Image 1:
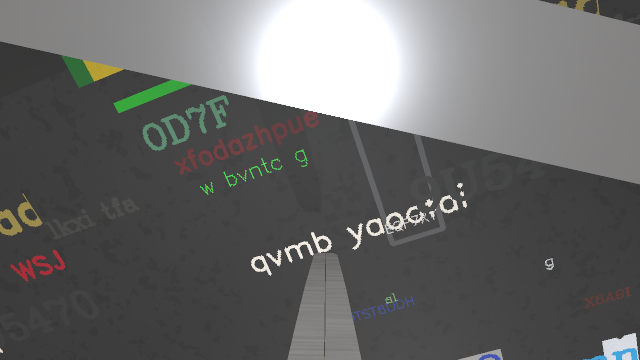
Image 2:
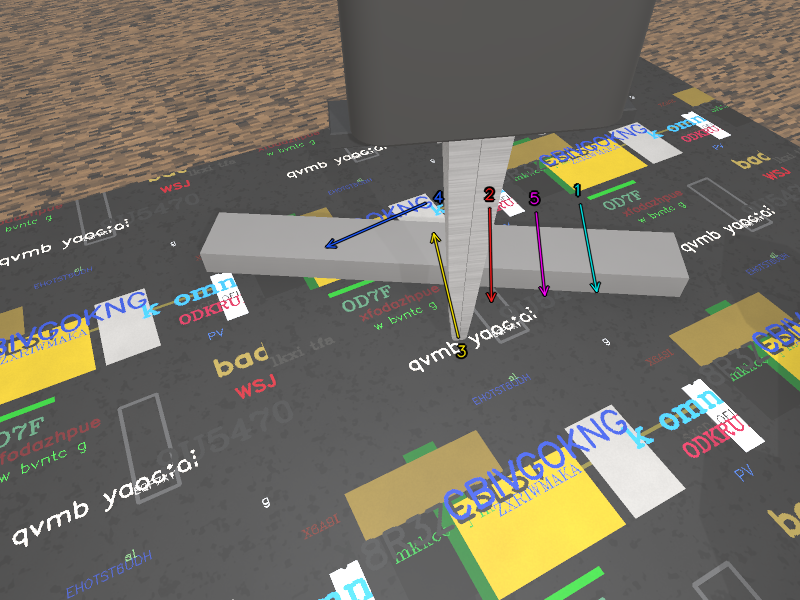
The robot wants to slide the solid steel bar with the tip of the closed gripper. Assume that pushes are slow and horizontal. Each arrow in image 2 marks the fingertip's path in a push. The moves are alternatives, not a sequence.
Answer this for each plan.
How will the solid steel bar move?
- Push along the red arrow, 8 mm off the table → It slides, and turns clockwise by about 25° (seen from above).
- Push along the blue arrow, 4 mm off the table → It slides, and turns counterclockwise by about 5° (seen from above).
